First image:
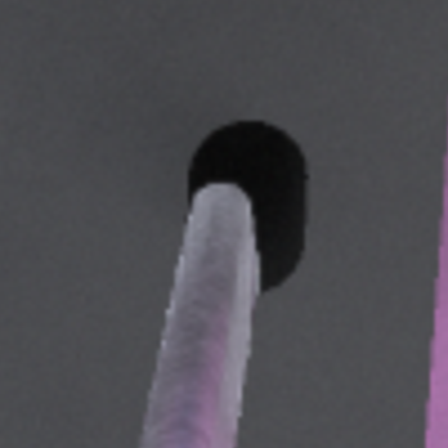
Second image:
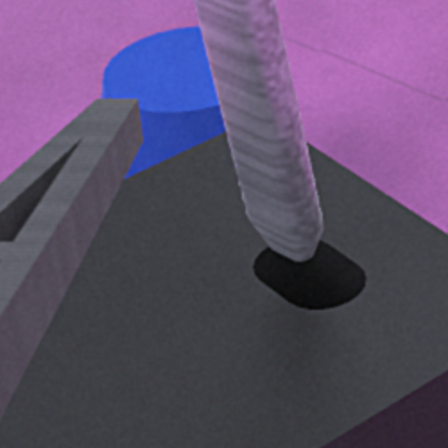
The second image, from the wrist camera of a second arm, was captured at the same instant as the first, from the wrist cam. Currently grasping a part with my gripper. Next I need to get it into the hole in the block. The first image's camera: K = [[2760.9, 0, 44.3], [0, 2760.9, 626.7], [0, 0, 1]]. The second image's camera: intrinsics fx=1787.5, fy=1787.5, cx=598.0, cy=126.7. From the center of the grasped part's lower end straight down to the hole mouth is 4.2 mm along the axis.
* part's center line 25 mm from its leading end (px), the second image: [248, 63]
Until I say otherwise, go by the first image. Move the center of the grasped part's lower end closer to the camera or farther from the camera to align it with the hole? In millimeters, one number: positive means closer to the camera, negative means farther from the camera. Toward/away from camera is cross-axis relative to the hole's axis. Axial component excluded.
-0.5
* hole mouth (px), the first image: [246, 209]
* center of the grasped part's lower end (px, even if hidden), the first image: [228, 223]
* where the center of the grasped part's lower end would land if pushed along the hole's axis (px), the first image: [226, 205]
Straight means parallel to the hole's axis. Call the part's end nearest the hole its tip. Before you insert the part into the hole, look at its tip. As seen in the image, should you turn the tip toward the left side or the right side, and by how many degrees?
The left side, 6 degrees
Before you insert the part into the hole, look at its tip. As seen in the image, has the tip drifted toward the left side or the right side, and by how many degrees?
The right side, 6 degrees
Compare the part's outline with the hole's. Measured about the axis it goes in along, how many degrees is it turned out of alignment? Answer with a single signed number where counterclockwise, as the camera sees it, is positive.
+9 degrees
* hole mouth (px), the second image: [309, 272]
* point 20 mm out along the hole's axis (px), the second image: [289, 121]
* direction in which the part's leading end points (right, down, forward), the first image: [0.12, -0.49, 0.86]
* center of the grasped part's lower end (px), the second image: [291, 247]
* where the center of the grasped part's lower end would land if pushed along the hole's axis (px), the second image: [296, 277]
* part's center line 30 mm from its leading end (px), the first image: [199, 384]
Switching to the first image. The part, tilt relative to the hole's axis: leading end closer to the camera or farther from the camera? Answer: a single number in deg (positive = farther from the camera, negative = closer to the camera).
-1
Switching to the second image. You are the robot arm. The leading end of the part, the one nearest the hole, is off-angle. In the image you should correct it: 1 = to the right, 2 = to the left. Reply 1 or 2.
2
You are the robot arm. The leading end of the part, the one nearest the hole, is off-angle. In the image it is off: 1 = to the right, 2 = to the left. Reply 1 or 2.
1
